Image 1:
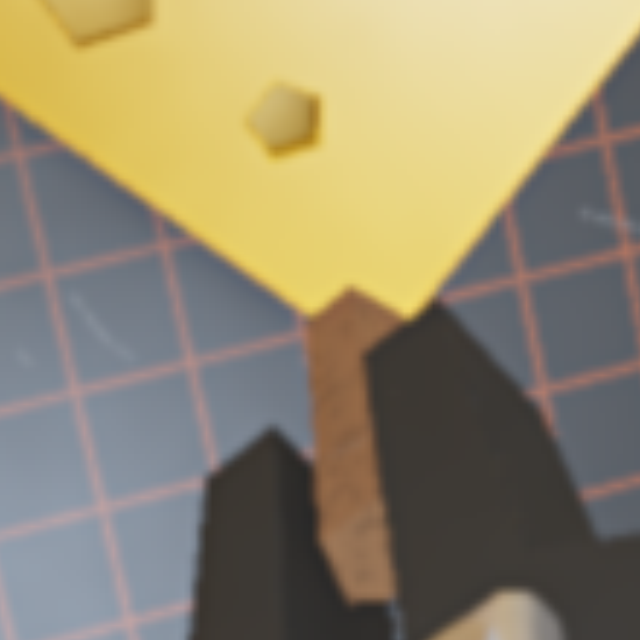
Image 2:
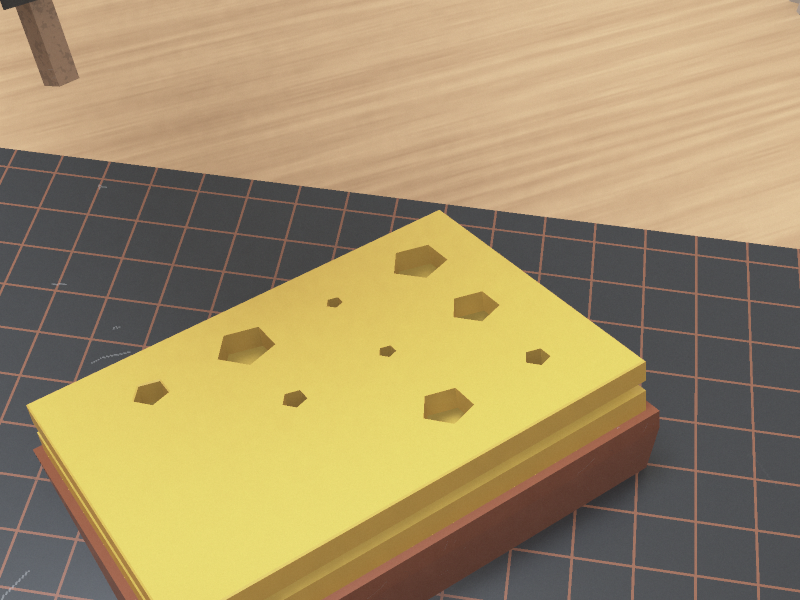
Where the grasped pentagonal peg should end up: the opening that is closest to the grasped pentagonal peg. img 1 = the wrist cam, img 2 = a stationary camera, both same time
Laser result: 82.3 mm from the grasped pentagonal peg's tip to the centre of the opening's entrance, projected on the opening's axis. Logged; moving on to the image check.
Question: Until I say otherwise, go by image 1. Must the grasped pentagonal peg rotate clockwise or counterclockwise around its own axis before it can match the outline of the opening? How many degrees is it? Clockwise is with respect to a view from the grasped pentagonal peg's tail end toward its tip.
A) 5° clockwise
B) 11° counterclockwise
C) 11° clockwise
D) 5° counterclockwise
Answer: B
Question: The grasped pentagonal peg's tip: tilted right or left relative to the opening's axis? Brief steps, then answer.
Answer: Tip at [354, 331]
30 mm back along its center line: [379, 522]
If it were straight, that would be at [421, 469]
The difference has a component of 39.6 px left
At about 15.94 px/mm, that's 39.6 / 15.94 = 2.5 mm
Its tail end leans asin(2.5 / 30) = 5° that way, so its tip points right
Final answer: Right
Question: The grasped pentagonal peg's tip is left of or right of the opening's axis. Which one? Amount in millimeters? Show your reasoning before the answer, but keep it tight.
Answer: Tip at [354, 331], opening at [286, 121]
Gap along the axis ≈ 82.3 mm
Pushed straight in, it lands at [253, 121]
Its miss has a component of 33.4 px left
Scale that way ≈ 8.9 px/mm
Offset = 33.4 / 8.9 = 3.8 mm
Final answer: Left, 3.8 mm
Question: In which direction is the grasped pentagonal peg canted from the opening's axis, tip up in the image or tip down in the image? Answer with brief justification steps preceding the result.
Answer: Tip at [354, 331]
30 mm back along its center line: [379, 522]
If it were straight, that would be at [421, 469]
The difference has a component of 53.6 px down in the image
At about 15.04 px/mm, that's 53.6 / 15.04 = 3.6 mm
Its tail end leans asin(3.6 / 30) = 7° that way, so its tip points up in the image
Final answer: Up
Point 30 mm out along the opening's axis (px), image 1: [319, 179]
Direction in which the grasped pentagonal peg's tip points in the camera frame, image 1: [0.00, -0.43, 0.90]
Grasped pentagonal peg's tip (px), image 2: [63, 79]
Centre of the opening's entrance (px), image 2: [150, 392]
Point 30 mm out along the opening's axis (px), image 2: [118, 293]
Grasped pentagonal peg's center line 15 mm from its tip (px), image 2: [37, 9]
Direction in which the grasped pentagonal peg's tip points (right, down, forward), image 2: [0.20, 0.84, 0.50]
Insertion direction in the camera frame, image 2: [0.12, 0.78, 0.61]
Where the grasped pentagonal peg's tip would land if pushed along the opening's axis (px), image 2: [157, 381]
